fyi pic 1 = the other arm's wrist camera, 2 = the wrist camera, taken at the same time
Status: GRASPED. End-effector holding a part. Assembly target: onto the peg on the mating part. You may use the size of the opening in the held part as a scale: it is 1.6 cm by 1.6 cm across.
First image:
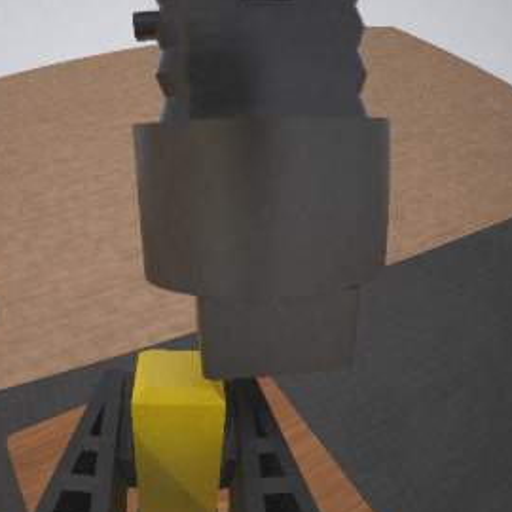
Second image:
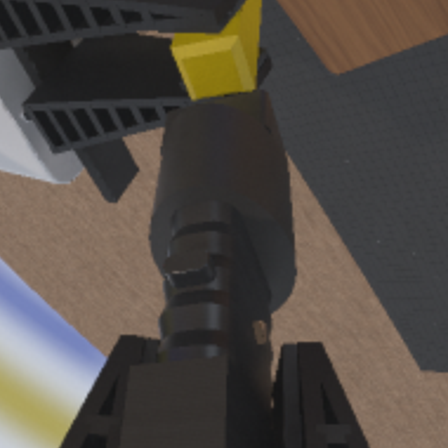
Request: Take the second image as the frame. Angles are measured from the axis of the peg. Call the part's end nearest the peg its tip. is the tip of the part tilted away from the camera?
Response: yes
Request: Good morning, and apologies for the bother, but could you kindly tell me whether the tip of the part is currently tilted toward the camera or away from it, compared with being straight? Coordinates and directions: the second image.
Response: Away
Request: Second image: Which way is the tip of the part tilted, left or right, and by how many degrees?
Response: Left, 2 degrees
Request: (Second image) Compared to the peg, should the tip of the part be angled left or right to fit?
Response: Right.
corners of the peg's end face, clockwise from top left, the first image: [148, 350], [209, 350], [213, 387], [144, 386]
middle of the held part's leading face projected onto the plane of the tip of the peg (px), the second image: [231, 123]
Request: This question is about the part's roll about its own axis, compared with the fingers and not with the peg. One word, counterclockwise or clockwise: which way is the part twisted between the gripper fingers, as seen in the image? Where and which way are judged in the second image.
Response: counterclockwise
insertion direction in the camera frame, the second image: [0.07, -0.77, 0.64]
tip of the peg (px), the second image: [213, 74]
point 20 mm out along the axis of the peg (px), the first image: [180, 257]
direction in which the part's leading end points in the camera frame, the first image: [0.06, 0.95, 0.31]
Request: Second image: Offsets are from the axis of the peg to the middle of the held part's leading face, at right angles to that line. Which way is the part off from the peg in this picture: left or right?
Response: right
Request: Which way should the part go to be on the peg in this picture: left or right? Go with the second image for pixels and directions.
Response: left
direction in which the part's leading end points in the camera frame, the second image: [0.02, -0.71, 0.71]
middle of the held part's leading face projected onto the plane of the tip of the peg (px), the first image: [264, 367]
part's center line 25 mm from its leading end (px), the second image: [226, 219]
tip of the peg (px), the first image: [179, 367]
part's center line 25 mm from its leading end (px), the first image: [267, 189]
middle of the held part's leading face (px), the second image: [229, 139]
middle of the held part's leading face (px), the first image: [267, 340]
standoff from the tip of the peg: 5.5 mm
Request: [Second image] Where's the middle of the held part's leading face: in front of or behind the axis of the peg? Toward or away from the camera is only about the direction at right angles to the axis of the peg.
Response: behind
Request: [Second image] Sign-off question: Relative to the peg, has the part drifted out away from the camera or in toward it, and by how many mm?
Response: Out away from the camera, 13.6 mm
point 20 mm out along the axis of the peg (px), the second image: [202, 136]
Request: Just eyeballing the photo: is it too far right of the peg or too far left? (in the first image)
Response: It's too far right.
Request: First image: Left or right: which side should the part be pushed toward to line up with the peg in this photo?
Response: left
